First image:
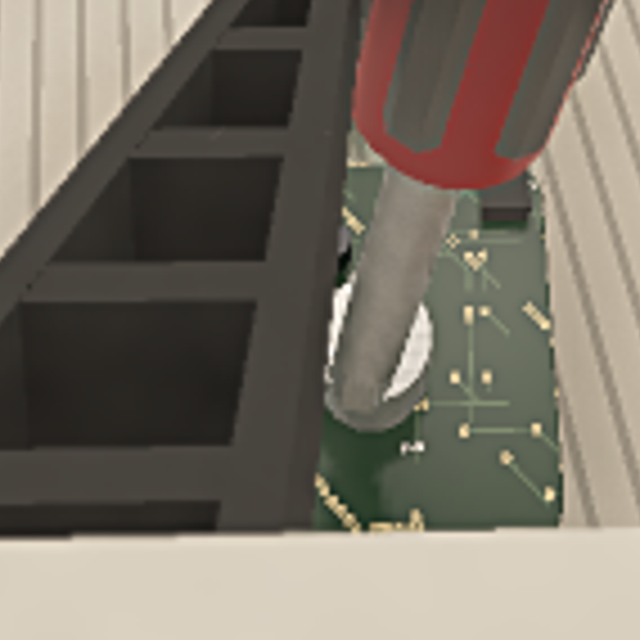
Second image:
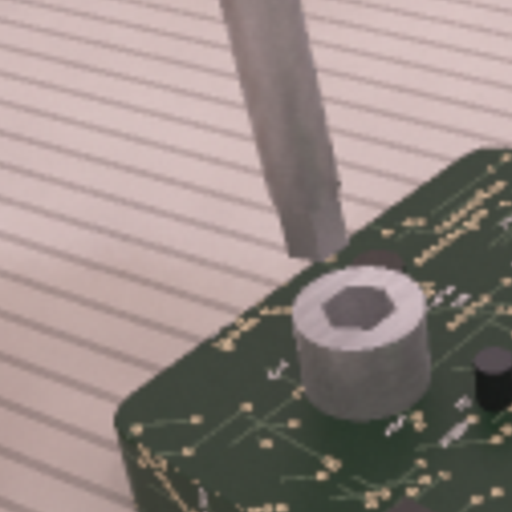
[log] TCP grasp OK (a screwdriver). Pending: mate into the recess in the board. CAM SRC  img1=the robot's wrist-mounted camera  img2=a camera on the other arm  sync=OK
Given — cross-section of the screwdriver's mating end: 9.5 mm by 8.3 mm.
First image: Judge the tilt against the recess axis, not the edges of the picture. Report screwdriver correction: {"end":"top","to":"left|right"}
{"end":"top","to":"left"}

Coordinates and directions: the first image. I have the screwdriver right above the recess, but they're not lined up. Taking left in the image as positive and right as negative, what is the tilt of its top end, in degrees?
-9°

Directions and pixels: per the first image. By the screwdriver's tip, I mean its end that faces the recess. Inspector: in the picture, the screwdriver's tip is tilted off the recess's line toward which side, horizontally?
Left

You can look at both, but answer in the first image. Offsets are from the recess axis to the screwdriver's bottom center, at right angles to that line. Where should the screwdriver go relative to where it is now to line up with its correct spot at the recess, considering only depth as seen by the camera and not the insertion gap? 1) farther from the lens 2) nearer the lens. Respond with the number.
1

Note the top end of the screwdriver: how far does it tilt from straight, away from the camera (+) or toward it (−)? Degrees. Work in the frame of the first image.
3°

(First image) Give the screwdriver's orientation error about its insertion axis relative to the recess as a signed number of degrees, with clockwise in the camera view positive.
8°

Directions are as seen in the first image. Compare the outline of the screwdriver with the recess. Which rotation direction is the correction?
Counterclockwise

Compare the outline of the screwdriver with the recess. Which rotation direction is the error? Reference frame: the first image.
Clockwise

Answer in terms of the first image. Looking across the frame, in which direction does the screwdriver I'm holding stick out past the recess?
To the left.

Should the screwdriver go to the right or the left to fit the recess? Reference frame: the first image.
It should go to the right.
